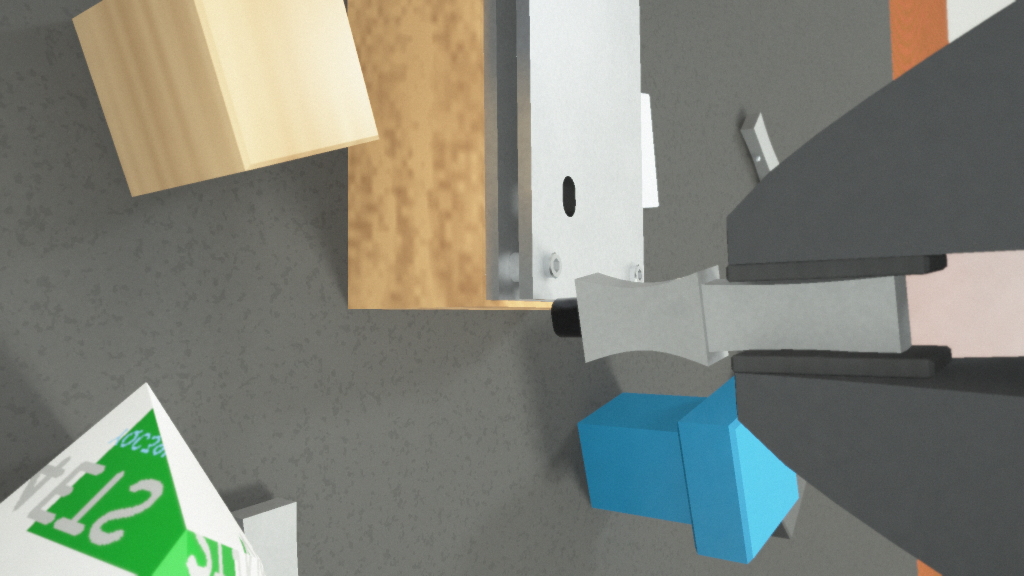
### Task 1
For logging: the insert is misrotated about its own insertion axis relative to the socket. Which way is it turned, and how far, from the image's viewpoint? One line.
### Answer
counterclockwise 11 degrees

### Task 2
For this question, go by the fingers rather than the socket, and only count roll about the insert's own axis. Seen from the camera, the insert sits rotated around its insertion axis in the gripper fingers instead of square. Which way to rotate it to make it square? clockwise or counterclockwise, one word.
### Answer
clockwise

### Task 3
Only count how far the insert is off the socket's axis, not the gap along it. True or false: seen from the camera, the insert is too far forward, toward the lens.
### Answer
True

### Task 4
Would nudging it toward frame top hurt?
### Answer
No

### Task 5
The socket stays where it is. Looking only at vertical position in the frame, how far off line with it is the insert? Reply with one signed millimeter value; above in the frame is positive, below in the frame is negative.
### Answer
-20.0 mm

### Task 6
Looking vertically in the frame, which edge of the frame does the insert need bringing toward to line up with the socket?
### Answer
The top edge

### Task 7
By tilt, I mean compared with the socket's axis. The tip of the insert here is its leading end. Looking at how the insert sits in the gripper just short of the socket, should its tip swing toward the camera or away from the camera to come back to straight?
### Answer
Its tip should swing 9° toward the camera.

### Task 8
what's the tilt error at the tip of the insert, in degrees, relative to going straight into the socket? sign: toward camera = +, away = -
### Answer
-9°
